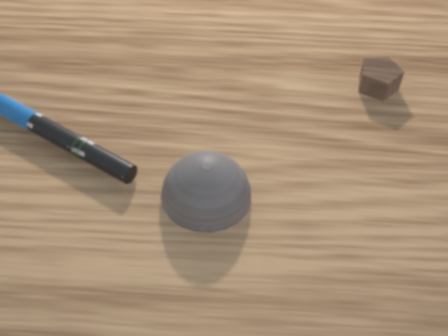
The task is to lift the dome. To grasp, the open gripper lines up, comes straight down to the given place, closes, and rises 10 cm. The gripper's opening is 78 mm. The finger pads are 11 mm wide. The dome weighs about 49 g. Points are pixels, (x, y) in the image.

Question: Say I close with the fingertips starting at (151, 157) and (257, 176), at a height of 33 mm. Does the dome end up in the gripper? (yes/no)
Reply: no
